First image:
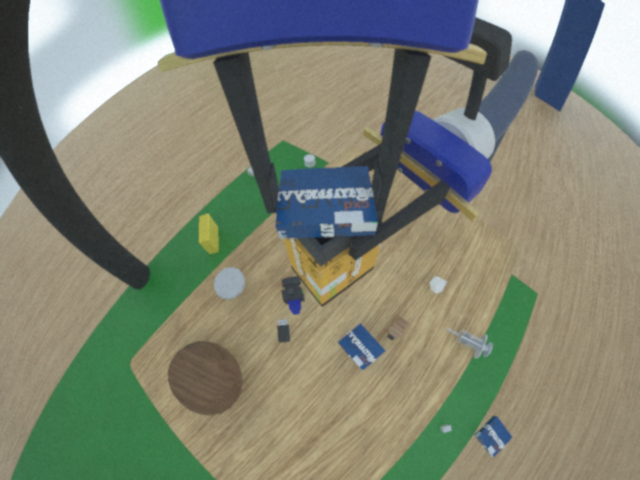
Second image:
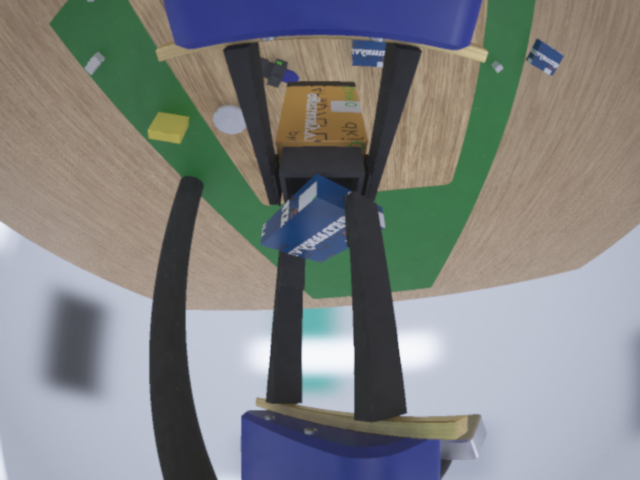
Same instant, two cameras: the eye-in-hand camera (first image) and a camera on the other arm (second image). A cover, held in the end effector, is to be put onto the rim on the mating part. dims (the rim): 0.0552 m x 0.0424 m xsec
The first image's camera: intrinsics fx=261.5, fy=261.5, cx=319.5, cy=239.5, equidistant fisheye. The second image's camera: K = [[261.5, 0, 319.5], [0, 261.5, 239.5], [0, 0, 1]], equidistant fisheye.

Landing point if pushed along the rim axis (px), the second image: (319,212)
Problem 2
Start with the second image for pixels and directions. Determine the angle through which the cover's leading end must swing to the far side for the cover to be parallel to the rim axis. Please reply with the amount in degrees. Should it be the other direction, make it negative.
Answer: 2.0
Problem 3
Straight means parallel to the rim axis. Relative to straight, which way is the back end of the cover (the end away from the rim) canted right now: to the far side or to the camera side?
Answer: Far side
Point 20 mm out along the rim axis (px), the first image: (334,186)
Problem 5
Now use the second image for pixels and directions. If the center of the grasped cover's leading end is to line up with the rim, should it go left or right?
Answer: Right
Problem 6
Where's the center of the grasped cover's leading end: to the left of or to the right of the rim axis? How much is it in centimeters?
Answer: 0.1 cm left
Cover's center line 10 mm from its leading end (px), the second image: (319,230)
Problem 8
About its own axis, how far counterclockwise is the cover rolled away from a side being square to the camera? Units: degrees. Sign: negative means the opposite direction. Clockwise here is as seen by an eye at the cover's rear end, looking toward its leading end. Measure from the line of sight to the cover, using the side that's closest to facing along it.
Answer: -35.8
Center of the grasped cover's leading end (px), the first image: (326,207)
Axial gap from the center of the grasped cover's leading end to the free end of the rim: 0.3 cm
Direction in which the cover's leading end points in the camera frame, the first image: [0.06, 0.51, 0.86]
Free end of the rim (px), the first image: (333,207)
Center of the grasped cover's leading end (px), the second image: (319,215)
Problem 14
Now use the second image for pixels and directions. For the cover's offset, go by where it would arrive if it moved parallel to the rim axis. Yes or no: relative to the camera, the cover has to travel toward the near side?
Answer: Yes
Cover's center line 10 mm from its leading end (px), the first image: (325,197)
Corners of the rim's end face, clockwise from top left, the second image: (278,173), (365,173), (353,231), (289,231)
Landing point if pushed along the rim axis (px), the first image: (326,209)
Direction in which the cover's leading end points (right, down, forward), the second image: [0.00, -0.88, 0.47]
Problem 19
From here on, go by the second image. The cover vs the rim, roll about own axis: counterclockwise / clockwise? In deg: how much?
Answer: 36.1 degrees clockwise
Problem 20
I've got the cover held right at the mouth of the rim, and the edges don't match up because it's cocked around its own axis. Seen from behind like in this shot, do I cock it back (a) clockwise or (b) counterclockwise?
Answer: b
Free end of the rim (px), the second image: (321,206)
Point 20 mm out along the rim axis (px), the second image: (321,236)
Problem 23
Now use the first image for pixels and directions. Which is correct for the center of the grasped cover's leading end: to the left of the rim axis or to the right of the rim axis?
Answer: Left
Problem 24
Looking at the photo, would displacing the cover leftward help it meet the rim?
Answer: No
